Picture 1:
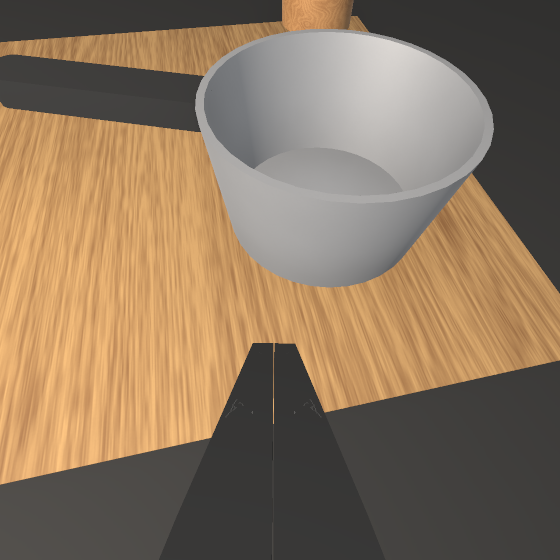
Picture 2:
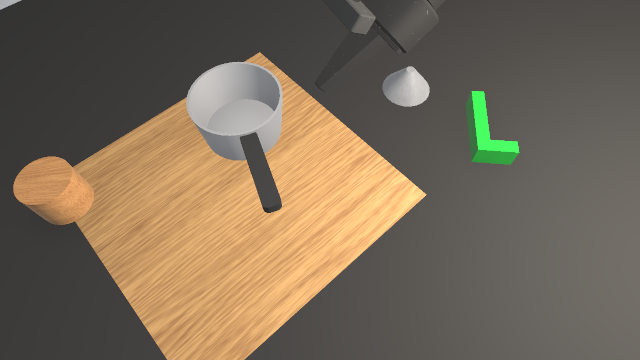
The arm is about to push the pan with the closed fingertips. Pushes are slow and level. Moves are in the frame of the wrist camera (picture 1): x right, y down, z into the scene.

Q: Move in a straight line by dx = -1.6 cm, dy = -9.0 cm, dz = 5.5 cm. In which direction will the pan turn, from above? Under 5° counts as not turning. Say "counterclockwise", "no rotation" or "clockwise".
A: clockwise

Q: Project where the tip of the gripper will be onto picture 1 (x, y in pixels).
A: (241, 137)

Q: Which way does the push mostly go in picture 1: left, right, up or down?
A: up

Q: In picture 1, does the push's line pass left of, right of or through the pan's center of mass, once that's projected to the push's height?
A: Left of it

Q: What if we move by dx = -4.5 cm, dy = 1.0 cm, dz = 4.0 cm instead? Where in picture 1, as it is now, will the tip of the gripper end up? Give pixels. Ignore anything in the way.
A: (168, 362)

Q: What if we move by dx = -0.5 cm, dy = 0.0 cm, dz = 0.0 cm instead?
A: (257, 361)

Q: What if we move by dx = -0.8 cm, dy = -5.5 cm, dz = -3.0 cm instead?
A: (234, 133)
